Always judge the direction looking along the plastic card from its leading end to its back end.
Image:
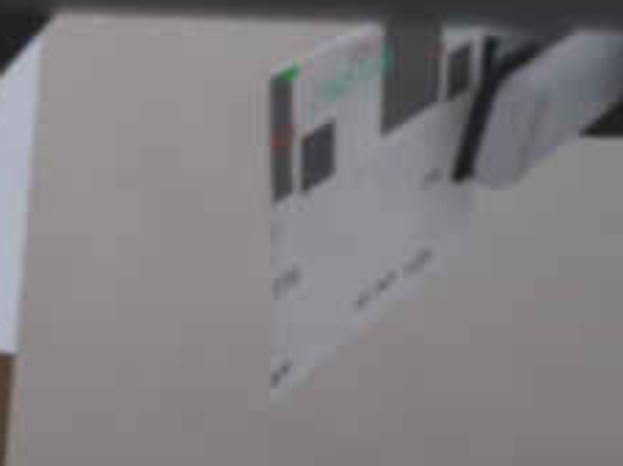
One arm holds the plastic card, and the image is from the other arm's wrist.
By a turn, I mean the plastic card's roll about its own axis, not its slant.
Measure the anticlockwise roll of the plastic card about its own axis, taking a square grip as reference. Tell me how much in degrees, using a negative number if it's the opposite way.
13
